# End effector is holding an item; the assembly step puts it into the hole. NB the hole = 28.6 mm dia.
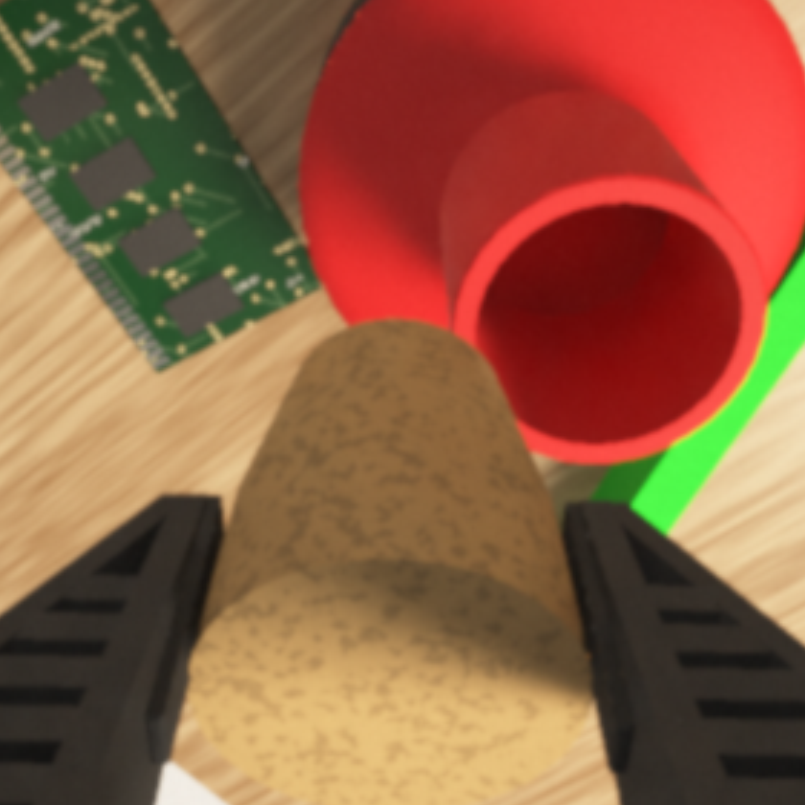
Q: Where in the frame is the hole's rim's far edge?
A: (621, 443)
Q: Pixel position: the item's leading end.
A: (395, 408)
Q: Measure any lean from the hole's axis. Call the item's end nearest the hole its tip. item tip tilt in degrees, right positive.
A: 2
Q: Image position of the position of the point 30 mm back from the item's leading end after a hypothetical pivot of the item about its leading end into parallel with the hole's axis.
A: (392, 599)
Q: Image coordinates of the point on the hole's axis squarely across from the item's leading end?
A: (625, 378)
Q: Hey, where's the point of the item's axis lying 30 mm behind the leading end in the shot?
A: (391, 637)
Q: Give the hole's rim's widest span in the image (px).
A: 273 px
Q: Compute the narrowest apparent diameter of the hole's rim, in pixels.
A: 236 px
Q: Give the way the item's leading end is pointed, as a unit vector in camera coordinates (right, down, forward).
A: [0.02, -0.63, 0.78]
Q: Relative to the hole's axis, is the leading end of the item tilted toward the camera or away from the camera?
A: toward
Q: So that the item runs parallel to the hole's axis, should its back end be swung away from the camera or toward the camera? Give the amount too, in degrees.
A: toward, 8°
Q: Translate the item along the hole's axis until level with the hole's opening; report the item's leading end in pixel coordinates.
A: (396, 359)
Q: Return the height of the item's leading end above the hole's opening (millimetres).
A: 10.9 mm
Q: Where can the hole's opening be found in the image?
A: (607, 331)
